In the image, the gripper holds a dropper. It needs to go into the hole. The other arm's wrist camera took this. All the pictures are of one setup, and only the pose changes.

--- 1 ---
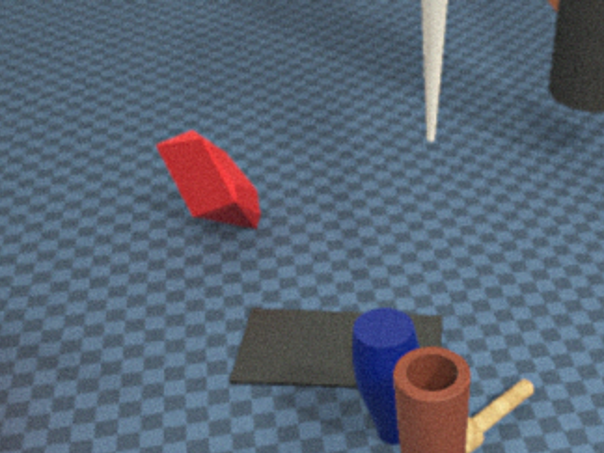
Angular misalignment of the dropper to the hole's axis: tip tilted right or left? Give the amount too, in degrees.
Left, 2°

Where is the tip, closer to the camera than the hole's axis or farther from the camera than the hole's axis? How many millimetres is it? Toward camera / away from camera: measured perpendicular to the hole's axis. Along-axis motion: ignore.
Farther, 17.8 mm

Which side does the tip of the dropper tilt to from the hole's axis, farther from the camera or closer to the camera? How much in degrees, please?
Farther, 7°

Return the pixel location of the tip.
x=430, y=138

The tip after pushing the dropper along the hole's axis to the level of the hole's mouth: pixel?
x=432, y=327

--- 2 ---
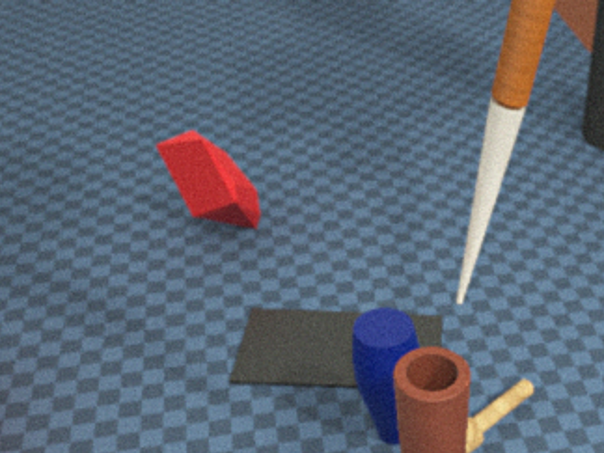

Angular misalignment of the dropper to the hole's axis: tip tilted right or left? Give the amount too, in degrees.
Left, 11°

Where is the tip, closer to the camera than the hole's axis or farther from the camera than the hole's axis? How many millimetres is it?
Farther, 25.2 mm

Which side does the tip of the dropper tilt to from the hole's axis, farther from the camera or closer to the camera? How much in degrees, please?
Closer, 3°

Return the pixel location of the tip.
x=459, y=302

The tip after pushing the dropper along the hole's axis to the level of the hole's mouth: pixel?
x=458, y=311

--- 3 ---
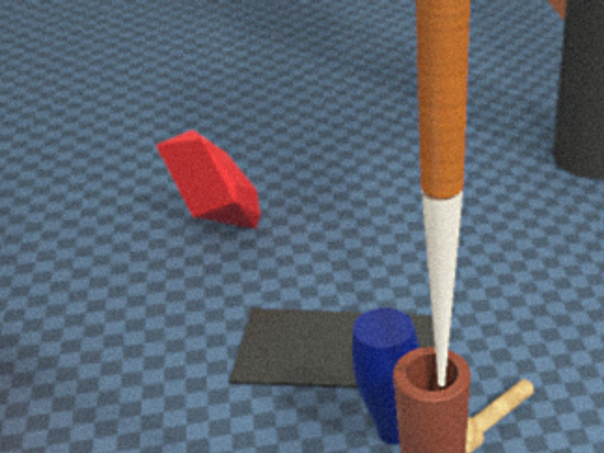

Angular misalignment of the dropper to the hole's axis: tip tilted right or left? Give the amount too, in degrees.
0°

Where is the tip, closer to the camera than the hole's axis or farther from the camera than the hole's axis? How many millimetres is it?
Closer, 4.4 mm

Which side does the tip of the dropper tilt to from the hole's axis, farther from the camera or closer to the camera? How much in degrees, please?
0°

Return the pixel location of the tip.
x=441, y=383

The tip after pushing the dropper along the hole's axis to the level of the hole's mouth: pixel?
x=441, y=384

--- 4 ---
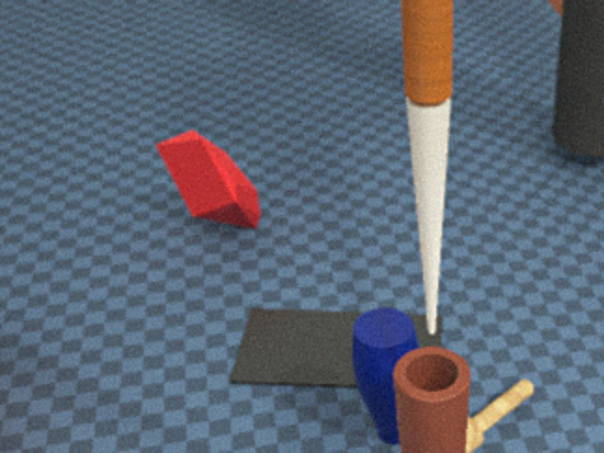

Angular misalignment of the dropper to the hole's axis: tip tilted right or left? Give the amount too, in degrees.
0°

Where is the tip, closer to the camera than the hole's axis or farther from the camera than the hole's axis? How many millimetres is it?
0.0 mm

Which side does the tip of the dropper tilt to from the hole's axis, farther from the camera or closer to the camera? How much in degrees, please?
0°

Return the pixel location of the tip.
x=431, y=331

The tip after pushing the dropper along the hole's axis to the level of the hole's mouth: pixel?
x=432, y=372
